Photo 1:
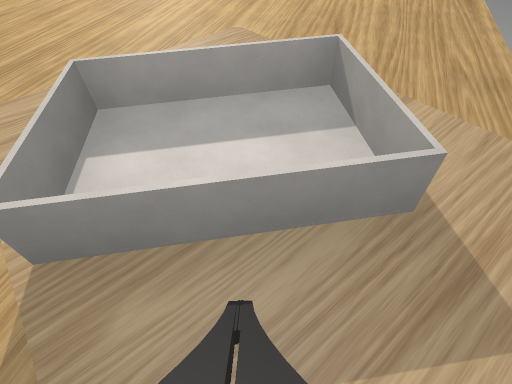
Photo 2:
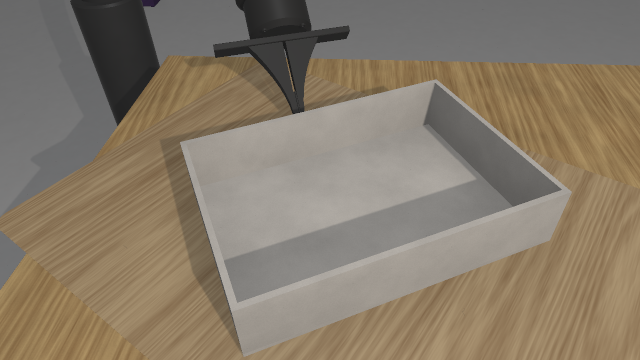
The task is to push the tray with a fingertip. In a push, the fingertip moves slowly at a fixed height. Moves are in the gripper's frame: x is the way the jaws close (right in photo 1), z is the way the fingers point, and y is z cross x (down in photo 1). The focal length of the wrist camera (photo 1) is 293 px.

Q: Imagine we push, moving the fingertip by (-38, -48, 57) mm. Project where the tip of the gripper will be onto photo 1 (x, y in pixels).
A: (180, 184)

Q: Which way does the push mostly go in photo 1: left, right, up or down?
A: up

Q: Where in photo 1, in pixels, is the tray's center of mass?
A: (220, 135)

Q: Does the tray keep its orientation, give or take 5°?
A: No

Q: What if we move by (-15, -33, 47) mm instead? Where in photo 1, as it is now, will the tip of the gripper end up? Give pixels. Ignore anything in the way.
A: (217, 211)

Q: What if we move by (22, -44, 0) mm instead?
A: (289, 203)
